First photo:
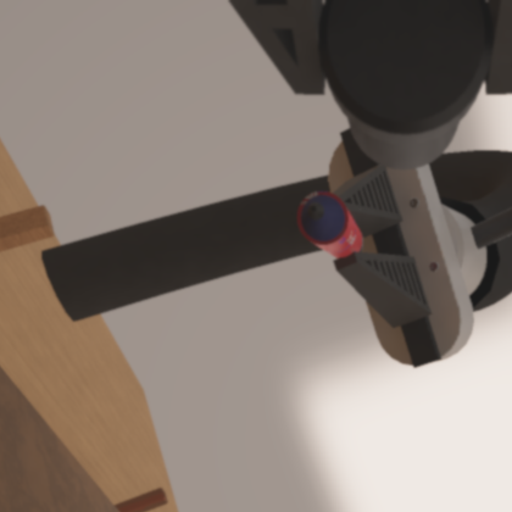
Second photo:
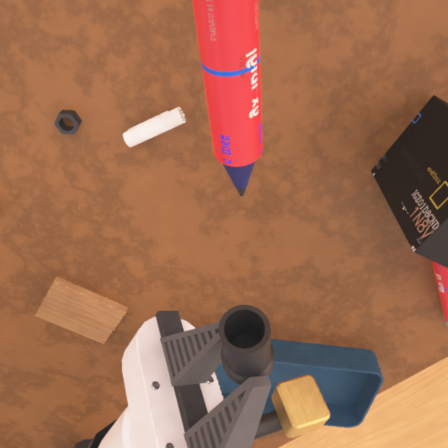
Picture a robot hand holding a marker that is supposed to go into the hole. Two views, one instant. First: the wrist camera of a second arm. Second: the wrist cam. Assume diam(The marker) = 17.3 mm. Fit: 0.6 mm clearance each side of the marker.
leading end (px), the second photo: (241,194)
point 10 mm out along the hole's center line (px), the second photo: (243,318)
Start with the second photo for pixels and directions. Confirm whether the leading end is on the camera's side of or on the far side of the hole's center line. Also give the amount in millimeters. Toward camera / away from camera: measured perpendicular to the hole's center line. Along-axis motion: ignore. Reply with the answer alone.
far side, 28.7 mm
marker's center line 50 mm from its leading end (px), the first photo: (330,226)
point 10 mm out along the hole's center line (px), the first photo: (403,122)
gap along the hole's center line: 57.9 mm
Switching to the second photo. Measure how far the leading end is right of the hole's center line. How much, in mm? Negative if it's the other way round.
4.5
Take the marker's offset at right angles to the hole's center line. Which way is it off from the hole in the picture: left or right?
Right
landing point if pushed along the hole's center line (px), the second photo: (248,272)
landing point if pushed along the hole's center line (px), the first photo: (277,171)
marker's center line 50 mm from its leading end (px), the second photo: (232,86)
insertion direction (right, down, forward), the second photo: [0.11, 0.65, 0.75]
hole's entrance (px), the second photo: (244,328)
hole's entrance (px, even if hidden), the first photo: (403,109)
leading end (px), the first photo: (313,208)
